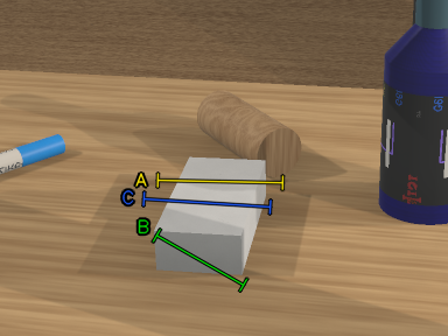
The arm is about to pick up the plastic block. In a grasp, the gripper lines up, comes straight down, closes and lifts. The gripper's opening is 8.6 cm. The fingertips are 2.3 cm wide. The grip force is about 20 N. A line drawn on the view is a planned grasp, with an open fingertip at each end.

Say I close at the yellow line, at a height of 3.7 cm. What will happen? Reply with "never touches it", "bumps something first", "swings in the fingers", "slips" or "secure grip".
never touches it
